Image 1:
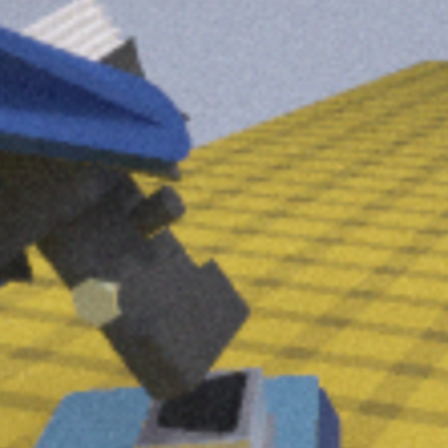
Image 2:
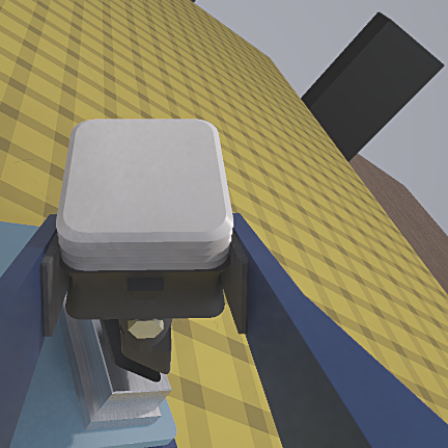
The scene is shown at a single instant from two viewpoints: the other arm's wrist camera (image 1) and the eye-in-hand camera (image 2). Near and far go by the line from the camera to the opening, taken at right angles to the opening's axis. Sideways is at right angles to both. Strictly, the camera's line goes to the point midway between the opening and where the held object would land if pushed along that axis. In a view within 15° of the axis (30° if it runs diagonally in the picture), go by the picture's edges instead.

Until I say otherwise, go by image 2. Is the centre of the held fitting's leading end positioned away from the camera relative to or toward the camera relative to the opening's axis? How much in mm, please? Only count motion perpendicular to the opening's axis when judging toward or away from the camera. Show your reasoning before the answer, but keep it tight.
Image 2: tip at [145, 324], opening at [124, 331]
Image 1: tip at [199, 364], opening at [201, 403]
Let g be the gap along the axis, d the offset away from image 2's camera, and s the offset to the right in image 2
s ≈ 4.2 mm
In image 2 it looks 5.9 mm out along the axis: 0.73 g + 0.69 d - 0.01 s = 5.9
In image 1 it looks 0.5 mm across the axis (right is positive): 0.83 d + 0.55 s = 0.5
Solving: g = 10.2 mm, d = -2.2 mm
So: Toward, 2.2 mm
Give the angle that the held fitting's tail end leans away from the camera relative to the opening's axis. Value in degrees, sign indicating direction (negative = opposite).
-23
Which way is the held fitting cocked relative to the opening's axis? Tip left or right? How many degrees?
Right, 20 degrees
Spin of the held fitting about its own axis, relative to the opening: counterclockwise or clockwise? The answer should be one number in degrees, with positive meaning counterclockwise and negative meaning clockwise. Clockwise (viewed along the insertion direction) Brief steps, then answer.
Across its tip, its midline runs from [123, 325] to [167, 324]
Matched to the opening, that would run from [124, 331] to [166, 318]
So it's rolled about 18° clockwise
So: -18
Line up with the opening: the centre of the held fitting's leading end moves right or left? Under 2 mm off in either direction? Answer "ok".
Left
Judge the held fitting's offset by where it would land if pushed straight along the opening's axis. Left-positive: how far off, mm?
-4.2 mm
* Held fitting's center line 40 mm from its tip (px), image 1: [78, 202]
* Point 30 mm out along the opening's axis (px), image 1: [184, 263]
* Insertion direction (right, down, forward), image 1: [0.10, 0.91, 0.40]
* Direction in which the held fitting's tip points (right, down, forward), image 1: [0.58, 0.76, 0.28]
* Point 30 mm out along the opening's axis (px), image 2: [167, 274]
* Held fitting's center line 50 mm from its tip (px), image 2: [145, 222]
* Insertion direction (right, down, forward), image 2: [-0.49, 0.76, 0.43]
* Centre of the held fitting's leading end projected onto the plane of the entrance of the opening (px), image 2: [131, 343]
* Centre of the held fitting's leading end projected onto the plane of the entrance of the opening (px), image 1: [205, 410]
